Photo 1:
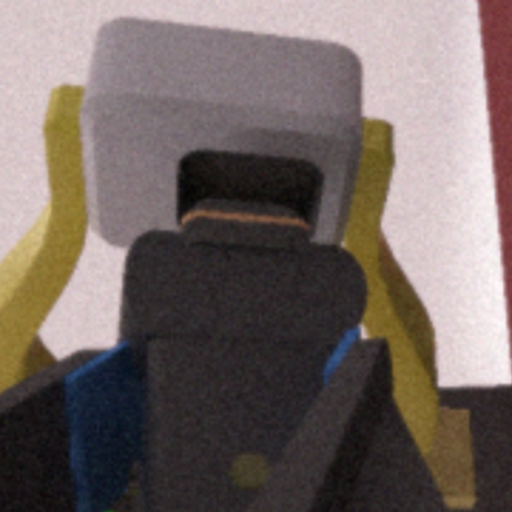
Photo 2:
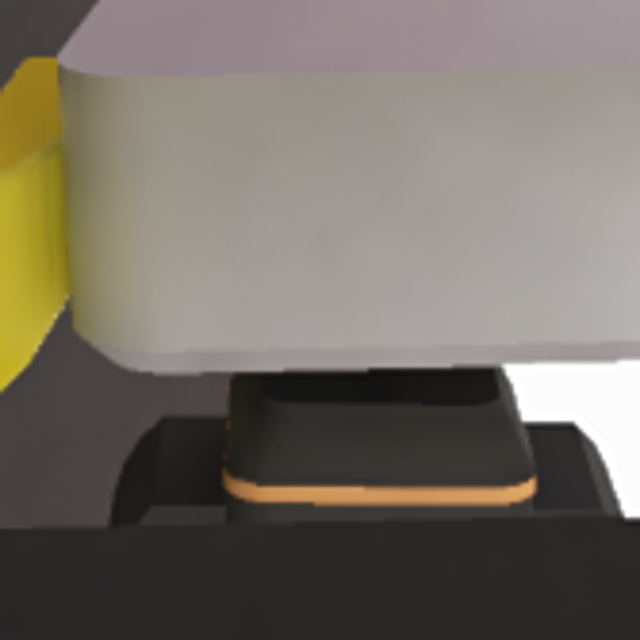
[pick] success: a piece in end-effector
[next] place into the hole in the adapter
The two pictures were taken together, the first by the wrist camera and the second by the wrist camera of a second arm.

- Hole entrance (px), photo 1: [249, 200]
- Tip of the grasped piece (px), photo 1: [240, 230]
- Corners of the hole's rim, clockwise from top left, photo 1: [184, 151], [320, 165], [307, 244], [183, 234]
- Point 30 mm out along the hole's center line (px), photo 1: [236, 382]
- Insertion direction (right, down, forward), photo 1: [-0.06, -0.82, 0.58]
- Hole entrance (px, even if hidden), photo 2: [361, 280]
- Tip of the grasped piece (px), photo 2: [378, 361]
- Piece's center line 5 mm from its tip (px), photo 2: [375, 444]
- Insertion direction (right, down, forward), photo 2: [-0.03, -0.98, -0.18]
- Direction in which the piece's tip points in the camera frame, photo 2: [0.04, -0.98, -0.18]
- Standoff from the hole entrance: 4 mm
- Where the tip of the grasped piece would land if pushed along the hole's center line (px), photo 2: [376, 289]
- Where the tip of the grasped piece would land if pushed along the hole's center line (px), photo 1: [242, 206]

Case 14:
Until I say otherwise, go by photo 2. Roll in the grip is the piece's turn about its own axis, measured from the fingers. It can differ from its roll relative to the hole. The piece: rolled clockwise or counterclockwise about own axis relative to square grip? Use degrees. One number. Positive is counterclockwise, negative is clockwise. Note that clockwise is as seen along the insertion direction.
-19

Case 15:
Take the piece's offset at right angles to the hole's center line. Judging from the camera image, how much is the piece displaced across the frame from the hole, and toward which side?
1 mm toward the right

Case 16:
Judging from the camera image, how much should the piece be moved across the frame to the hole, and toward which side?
1 mm toward the left

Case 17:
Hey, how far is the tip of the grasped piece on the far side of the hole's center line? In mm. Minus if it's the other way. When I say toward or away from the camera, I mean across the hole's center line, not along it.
-2

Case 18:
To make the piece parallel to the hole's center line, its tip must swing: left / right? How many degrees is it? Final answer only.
Left, 4°

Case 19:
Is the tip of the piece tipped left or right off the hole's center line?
Right

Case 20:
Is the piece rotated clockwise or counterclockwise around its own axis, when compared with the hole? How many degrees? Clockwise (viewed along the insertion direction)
Clockwise, 4°
